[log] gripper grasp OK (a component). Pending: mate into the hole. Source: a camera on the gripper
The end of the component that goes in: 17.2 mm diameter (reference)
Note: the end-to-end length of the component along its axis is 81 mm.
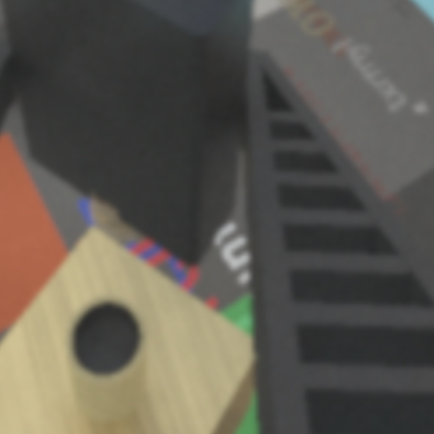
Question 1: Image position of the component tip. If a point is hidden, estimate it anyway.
[131, 203]

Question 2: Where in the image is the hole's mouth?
[106, 337]

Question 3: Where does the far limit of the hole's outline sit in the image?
[104, 301]

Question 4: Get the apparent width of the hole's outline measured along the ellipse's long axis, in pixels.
76 px

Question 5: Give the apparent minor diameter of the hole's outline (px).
68 px

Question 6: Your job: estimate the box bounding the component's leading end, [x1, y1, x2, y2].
[91, 166, 169, 242]

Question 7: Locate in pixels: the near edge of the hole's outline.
[107, 376]

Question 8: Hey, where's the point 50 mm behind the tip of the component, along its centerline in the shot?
[123, 60]

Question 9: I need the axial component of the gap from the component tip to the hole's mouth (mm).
66.4 mm

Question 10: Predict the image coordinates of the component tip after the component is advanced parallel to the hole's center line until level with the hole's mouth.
[134, 341]

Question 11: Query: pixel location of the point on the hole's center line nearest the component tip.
[96, 199]

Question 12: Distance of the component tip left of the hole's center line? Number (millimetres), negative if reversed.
-7.1

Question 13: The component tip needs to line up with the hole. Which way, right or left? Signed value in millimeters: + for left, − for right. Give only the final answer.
7.1

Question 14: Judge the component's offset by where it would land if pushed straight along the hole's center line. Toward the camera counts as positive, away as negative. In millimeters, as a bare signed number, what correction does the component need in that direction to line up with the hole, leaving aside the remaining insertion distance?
-1.6

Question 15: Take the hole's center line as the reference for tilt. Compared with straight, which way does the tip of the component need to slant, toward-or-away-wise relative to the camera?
Toward the camera

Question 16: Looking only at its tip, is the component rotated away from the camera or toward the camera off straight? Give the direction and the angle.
Away from the camera, 1.5°
